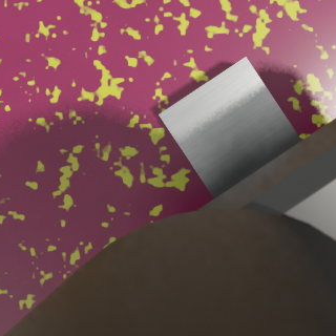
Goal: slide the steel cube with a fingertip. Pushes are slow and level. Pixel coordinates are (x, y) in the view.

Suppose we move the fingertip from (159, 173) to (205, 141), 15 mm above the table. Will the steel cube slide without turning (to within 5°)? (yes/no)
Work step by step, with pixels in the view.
In the view, it goes mostly right.
The center of mass is at (234, 126).
The push's line passes through the center of mass.
Pushing right, through the center of mass, slides it with almost no turn.
Answer: yes
